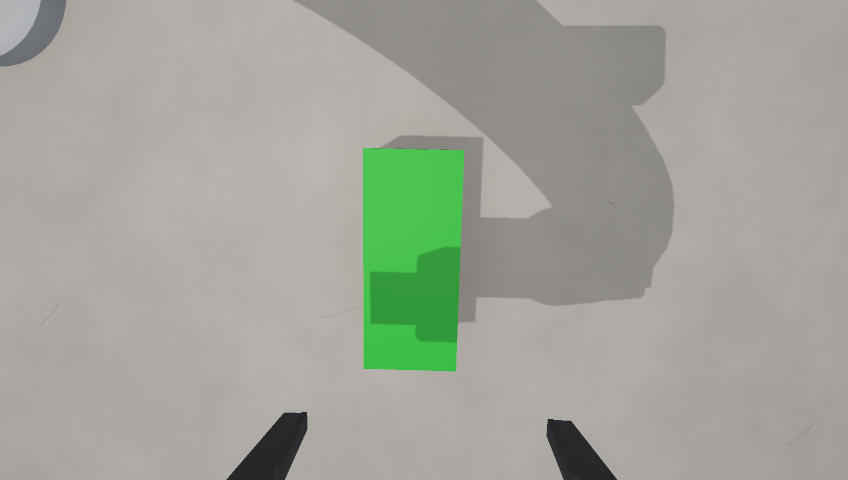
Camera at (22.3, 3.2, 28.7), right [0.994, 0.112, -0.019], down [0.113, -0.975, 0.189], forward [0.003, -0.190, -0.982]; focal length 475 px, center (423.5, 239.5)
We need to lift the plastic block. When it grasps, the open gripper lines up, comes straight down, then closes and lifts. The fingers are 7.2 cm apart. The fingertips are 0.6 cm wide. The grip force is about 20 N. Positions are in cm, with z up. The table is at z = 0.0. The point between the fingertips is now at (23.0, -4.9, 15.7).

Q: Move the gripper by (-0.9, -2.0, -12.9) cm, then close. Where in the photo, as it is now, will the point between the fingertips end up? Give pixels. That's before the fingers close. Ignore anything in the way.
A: (410, 325)

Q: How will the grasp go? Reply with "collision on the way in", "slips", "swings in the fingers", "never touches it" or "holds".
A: holds
